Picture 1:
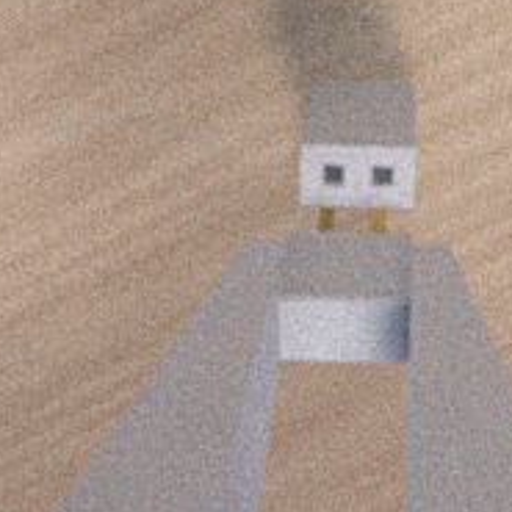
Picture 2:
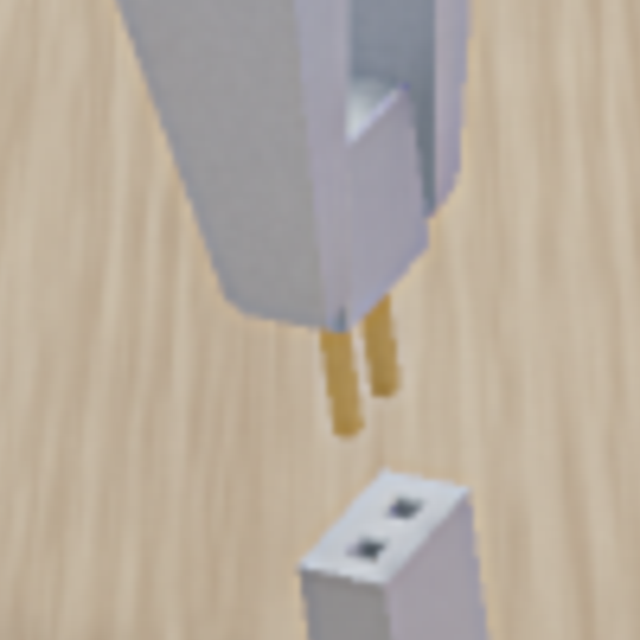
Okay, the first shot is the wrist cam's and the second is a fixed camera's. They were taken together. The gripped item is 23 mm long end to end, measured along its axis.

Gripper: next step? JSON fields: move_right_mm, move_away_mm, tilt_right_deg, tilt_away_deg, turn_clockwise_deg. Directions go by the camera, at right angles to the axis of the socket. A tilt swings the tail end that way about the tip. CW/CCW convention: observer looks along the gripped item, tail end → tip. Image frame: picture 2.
{"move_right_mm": 0.0, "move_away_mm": 0.0, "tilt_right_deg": 0, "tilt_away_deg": 0, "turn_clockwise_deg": 0}
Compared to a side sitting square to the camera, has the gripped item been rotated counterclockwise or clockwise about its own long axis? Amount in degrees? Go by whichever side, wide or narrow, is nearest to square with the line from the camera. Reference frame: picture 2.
Hard to tell from this view: somewhere between 48° clockwise and 21° clockwise. A closer look or another angle would help.
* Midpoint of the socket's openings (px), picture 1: (357, 176)
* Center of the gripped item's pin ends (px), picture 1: (353, 214)
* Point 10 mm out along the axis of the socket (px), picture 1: (354, 217)
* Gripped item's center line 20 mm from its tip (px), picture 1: (344, 313)
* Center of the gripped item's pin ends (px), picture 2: (367, 411)
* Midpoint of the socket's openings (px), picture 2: (384, 526)
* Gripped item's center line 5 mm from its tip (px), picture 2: (358, 348)
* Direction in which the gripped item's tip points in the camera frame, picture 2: [0.08, 0.90, 0.44]
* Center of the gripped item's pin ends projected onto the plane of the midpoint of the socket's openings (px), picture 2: (383, 526)
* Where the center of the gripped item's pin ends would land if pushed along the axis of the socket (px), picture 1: (357, 176)
